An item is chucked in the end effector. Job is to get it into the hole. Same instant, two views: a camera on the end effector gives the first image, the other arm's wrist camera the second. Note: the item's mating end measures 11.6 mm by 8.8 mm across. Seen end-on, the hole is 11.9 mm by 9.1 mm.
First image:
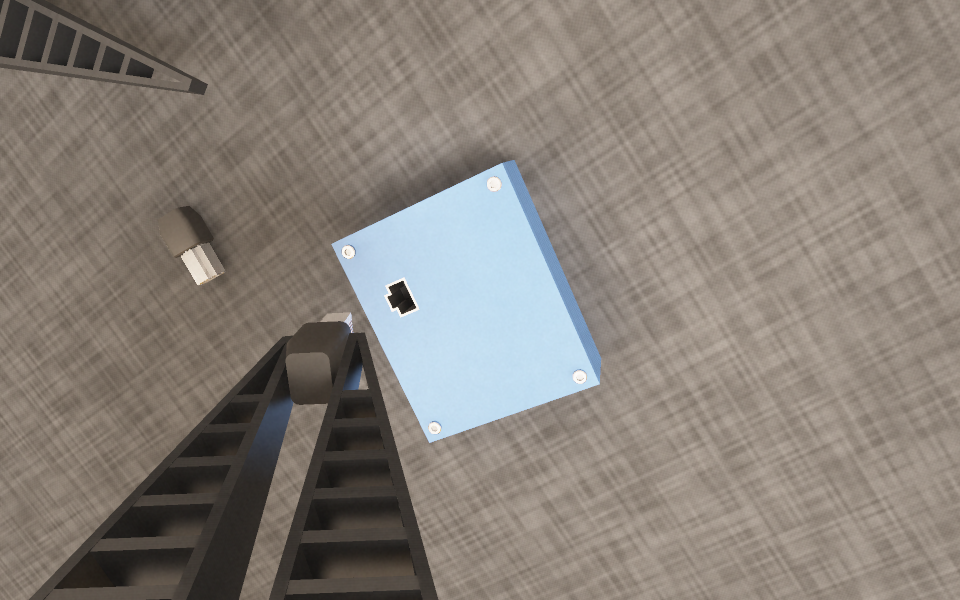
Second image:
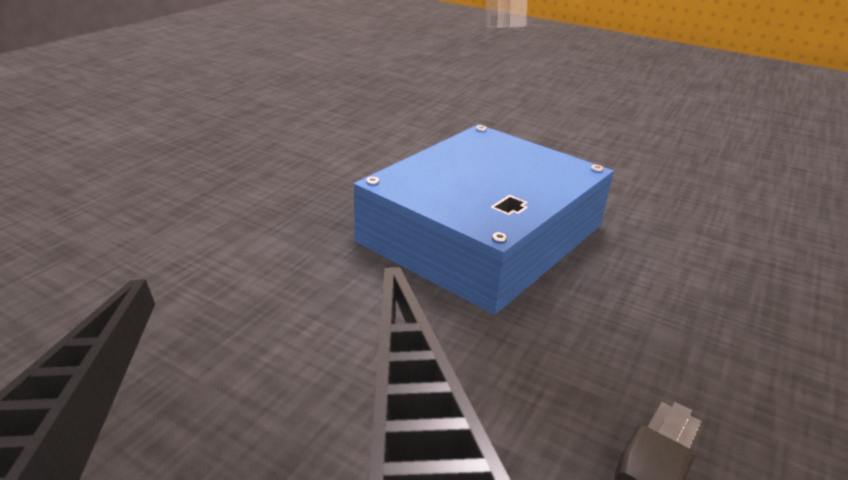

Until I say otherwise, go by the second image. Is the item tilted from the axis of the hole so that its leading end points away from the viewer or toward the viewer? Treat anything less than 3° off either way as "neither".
Toward

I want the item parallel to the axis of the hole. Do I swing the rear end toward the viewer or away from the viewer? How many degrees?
10° toward

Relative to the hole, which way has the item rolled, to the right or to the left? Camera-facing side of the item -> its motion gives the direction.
Left

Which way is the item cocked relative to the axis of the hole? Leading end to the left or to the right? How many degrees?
6° right

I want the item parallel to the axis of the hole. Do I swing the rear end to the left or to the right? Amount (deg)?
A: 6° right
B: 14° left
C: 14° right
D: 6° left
A
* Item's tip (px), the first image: (341, 332)
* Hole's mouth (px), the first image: (402, 297)
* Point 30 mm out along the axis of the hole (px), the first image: (373, 319)
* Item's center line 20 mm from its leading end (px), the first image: (323, 358)
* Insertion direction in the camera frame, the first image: [0.20, -0.25, 0.95]
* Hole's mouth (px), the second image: (509, 204)
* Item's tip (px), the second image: (506, 27)
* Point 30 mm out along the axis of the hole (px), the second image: (518, 133)
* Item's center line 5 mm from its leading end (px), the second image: (506, 11)
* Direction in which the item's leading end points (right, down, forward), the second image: [0.03, 0.93, 0.38]
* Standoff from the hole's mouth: 67.3 mm
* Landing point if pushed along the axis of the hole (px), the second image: (486, 201)
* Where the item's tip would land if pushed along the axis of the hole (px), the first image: (414, 279)

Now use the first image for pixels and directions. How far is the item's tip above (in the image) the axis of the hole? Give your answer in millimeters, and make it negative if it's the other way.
+7.3

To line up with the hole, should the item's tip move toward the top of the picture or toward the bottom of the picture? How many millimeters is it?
7.3 mm down
